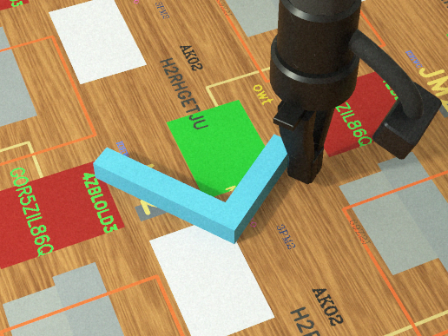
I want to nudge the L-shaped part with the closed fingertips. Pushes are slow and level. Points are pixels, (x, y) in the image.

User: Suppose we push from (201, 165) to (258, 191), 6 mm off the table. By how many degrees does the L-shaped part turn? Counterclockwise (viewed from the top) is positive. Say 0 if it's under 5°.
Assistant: -6
